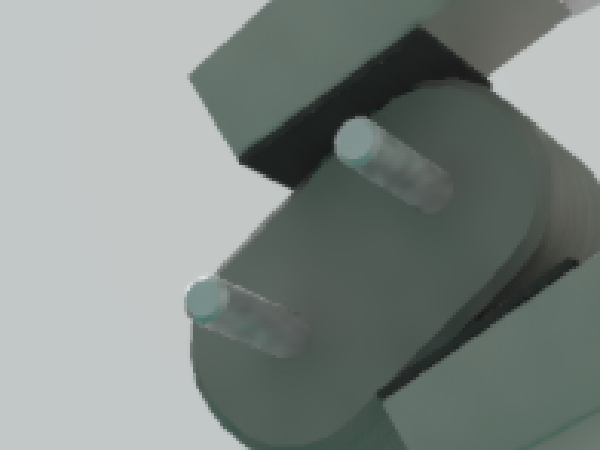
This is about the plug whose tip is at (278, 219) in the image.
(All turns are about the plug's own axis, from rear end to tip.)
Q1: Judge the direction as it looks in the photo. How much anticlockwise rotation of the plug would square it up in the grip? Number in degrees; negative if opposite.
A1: -11
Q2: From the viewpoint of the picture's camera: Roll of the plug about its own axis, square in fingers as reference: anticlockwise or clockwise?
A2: Anticlockwise
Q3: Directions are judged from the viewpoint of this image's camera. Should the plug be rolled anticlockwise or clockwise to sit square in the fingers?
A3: Clockwise
